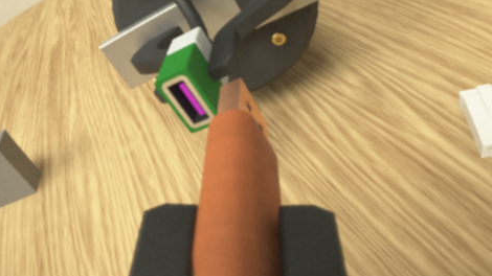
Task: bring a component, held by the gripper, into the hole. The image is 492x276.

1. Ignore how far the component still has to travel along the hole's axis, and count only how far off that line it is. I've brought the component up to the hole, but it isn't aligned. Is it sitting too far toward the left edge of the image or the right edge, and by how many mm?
The right edge, 12 mm

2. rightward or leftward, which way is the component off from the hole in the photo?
rightward

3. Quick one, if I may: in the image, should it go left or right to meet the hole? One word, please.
left

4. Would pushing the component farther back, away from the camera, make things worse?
No

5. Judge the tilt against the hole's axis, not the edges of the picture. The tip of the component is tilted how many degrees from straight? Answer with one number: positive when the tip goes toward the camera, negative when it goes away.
-2°

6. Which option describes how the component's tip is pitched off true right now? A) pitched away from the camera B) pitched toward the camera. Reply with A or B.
A

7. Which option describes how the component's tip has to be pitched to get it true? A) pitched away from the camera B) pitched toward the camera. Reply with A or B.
B

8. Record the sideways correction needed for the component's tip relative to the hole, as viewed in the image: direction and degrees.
Right, 2°

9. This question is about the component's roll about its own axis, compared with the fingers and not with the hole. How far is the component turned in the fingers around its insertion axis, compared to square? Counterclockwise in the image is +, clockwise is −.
27°

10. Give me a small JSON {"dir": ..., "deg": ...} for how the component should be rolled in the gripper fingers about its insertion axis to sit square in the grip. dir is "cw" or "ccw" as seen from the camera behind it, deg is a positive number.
{"dir": "cw", "deg": 27}
